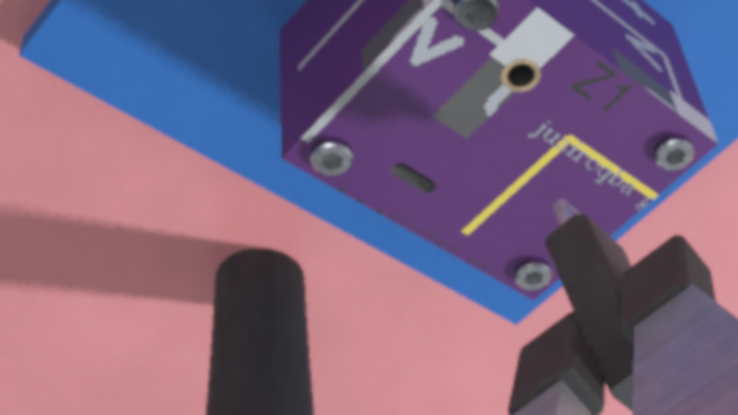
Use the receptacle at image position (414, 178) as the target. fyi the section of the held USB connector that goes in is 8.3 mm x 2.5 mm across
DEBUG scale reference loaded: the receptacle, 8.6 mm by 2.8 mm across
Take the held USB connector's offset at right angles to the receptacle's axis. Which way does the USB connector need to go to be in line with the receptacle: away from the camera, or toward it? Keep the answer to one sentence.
It needs to go away from the camera.
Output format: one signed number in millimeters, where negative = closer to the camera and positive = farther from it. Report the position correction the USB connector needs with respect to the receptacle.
4.0
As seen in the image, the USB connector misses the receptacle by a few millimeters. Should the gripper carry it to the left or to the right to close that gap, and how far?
To the left, 22.9 mm
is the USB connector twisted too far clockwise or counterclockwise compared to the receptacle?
clockwise
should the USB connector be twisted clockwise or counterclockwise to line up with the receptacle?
counterclockwise
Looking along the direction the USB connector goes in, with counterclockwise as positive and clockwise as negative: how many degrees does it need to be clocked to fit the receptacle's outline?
10°
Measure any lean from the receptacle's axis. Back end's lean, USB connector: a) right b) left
a
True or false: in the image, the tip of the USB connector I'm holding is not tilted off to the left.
False
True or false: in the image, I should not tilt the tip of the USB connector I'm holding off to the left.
True
